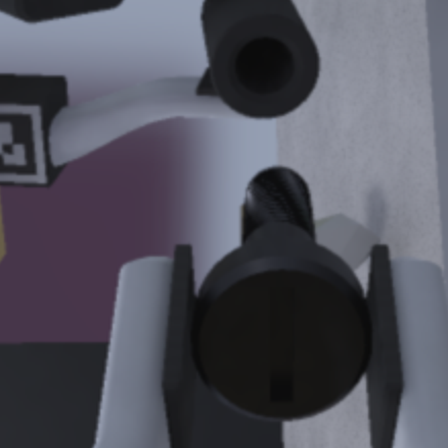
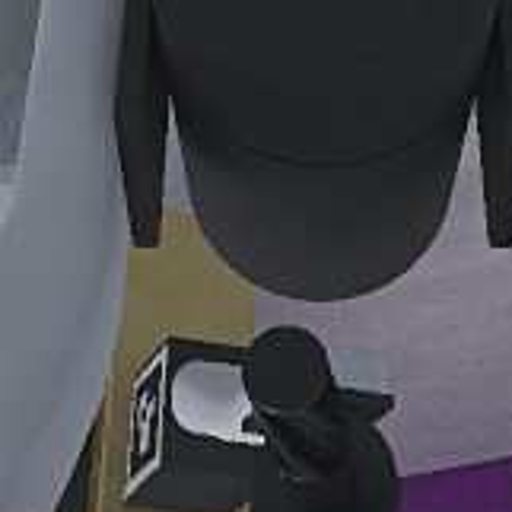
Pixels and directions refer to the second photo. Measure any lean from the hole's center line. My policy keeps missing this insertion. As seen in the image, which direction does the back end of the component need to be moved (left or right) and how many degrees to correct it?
Left, 6 degrees

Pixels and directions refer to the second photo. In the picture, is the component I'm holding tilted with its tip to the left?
Yes

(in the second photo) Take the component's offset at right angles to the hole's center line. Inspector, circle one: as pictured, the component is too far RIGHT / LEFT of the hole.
Left

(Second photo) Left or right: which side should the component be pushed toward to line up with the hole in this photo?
right

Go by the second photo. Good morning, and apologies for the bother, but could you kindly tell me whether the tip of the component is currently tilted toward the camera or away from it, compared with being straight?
Away

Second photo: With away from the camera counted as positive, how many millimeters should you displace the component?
2.9 mm
